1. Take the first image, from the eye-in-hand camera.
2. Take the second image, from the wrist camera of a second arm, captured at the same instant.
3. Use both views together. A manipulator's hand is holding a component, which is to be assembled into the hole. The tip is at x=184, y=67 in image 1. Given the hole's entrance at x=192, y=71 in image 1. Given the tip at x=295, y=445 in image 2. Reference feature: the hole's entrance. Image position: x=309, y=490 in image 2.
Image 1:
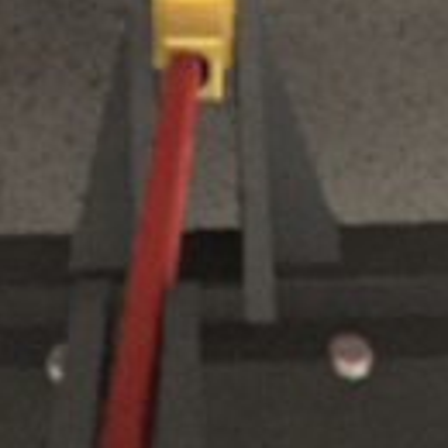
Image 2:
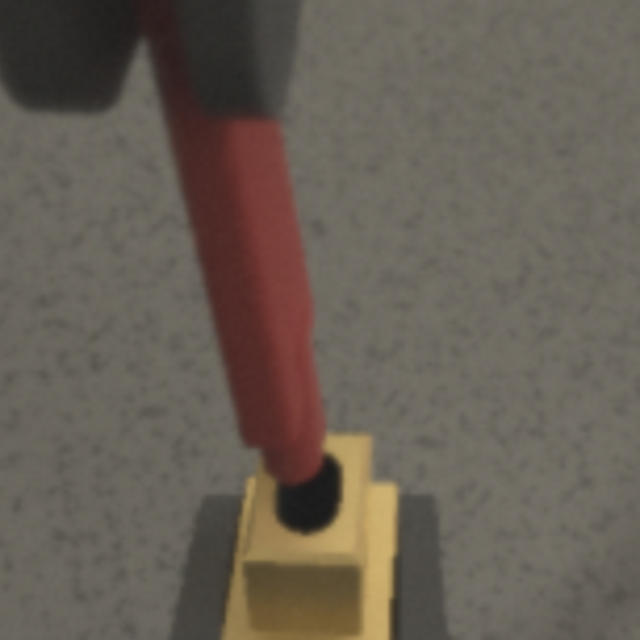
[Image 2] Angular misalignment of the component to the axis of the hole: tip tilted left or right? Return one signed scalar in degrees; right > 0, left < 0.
5
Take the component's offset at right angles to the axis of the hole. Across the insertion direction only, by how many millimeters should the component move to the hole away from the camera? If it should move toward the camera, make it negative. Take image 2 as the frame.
-1.8 mm
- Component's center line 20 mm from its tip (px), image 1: x=161, y=217
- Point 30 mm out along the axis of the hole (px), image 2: x=284, y=46
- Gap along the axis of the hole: 1.5 mm
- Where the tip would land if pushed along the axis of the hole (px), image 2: x=296, y=461
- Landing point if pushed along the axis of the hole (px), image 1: x=184, y=58
